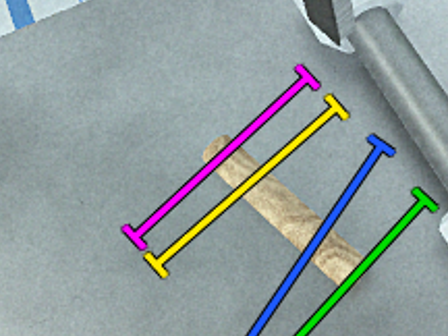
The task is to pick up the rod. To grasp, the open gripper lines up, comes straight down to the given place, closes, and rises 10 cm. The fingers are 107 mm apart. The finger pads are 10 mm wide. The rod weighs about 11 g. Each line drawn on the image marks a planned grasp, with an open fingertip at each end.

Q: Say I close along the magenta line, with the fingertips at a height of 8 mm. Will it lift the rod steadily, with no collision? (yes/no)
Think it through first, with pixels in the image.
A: Open fingertips: (134, 237) and (307, 77)
Way in: clear.
The fingers overlap it by 8 mm from their tips.
Width at the pads: 15 mm
Once gripped, the pads press on it head-on.
Weight: about 11 g
Center of mass: (284, 210), 42 mm horizontally from the middle of where it's gripped
The pads can hold that.
Answer: yes
